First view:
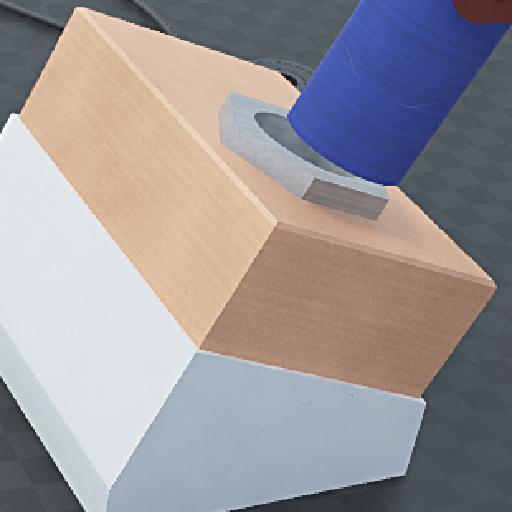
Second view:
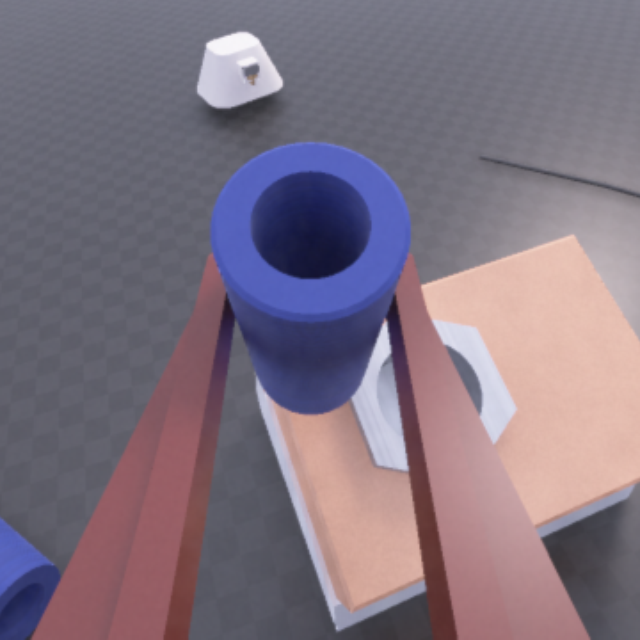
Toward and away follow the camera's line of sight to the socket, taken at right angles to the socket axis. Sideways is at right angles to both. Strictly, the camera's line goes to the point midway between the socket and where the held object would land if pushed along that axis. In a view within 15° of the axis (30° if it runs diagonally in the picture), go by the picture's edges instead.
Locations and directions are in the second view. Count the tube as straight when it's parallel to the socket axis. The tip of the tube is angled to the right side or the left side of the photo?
It is angled to the right side.
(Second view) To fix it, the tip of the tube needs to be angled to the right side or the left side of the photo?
It needs to be angled to the left side.
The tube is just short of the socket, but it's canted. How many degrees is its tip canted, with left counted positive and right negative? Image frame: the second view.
-4°
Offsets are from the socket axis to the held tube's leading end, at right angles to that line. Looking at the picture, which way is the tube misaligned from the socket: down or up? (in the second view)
Up
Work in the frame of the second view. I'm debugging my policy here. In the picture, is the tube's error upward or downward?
Upward
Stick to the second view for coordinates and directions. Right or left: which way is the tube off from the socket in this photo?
It's off to the left.
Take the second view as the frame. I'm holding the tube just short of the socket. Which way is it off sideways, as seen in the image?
Left.
